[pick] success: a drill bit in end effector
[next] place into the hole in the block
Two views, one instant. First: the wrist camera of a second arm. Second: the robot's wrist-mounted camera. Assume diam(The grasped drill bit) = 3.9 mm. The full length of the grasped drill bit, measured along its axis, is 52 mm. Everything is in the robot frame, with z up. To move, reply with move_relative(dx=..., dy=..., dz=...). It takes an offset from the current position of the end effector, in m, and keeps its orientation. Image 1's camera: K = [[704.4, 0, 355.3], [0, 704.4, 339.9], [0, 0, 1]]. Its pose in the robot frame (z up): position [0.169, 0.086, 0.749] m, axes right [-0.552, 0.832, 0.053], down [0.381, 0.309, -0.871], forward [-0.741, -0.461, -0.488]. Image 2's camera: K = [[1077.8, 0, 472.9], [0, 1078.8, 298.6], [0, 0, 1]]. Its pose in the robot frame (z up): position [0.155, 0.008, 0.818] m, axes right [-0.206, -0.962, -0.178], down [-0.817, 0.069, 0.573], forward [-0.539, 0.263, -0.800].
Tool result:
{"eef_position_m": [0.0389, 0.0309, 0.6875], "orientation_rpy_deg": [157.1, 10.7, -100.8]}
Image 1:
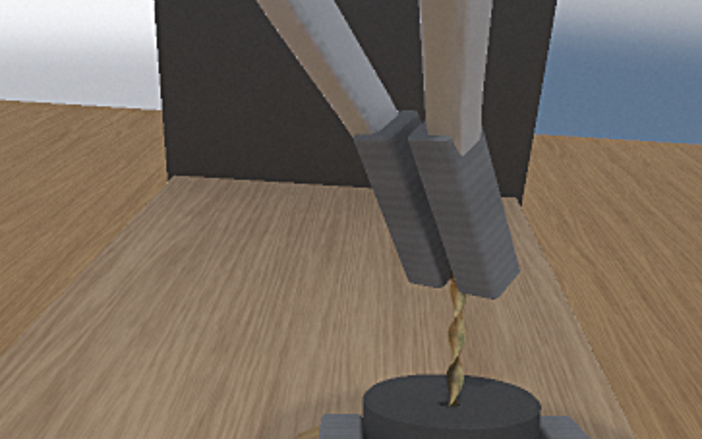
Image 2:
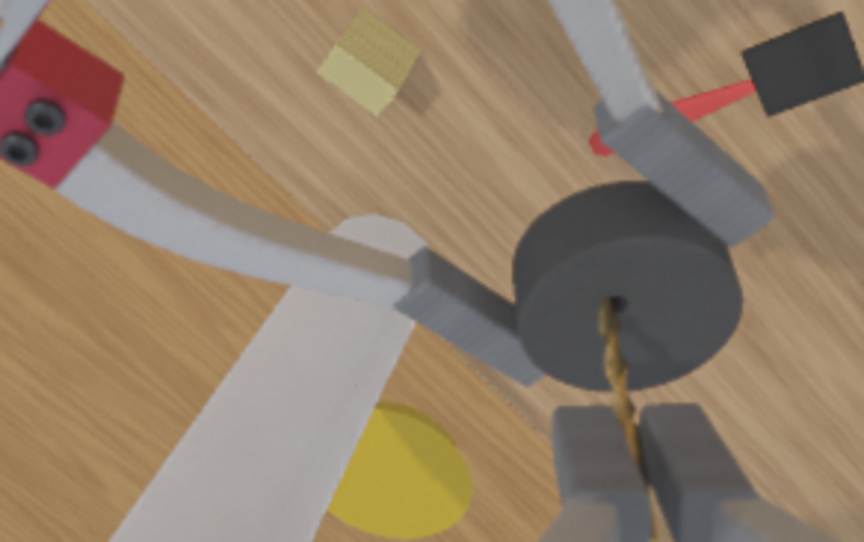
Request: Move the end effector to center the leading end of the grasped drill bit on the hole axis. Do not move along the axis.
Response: move_relative(dx=-0.0007, dy=-0.0014, dz=-0.0004)
